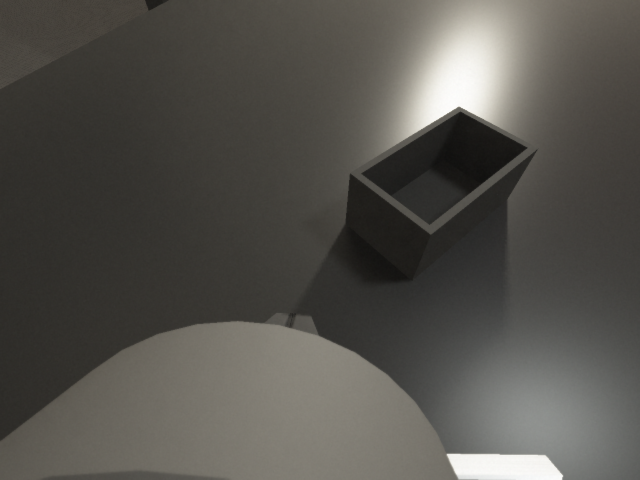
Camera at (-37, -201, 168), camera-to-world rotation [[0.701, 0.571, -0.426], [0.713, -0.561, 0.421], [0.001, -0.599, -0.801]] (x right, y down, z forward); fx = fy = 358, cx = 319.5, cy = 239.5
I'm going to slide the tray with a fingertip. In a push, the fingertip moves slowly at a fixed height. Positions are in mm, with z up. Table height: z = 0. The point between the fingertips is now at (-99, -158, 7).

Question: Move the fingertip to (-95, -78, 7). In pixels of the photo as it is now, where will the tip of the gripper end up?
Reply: (401, 231)

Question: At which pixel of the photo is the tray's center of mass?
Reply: (435, 192)

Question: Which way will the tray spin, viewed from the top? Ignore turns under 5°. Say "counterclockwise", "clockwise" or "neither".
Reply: neither
